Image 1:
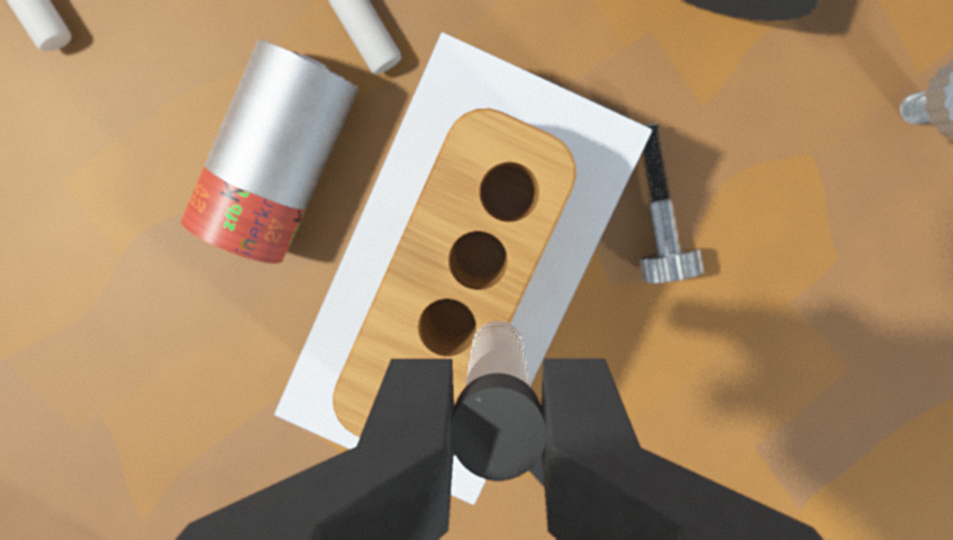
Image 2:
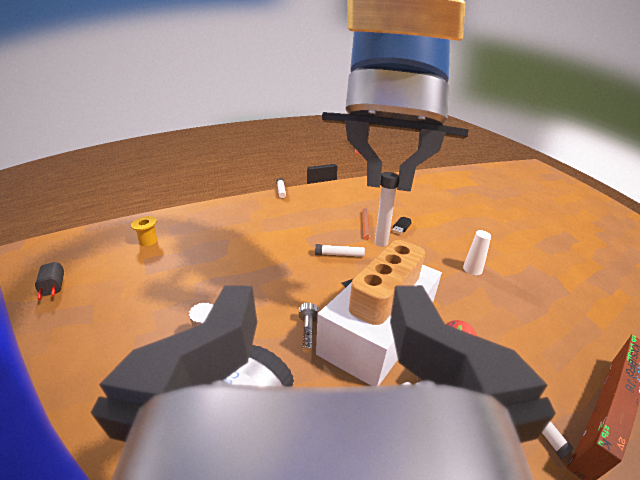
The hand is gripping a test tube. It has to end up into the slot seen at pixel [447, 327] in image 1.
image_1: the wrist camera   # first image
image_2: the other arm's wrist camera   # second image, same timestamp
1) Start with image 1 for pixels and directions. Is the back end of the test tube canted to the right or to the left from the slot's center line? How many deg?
0°
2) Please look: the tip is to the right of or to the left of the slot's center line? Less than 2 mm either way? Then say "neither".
Right
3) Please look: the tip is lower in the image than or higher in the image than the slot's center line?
Lower
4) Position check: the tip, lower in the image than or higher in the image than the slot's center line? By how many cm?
Lower, 0.15 cm
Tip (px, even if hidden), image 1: (497, 345)
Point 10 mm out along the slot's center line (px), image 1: (443, 335)
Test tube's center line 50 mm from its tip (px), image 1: (497, 415)
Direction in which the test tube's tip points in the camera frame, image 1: [0.02, -0.10, 0.99]
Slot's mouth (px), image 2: (393, 259)
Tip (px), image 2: (381, 243)
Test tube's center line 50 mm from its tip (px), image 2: (388, 185)
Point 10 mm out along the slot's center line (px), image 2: (395, 248)
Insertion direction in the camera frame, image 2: [-0.03, 0.85, 0.53]
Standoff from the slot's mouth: 1.23 cm
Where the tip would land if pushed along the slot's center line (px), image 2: (379, 256)
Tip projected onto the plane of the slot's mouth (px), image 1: (497, 334)
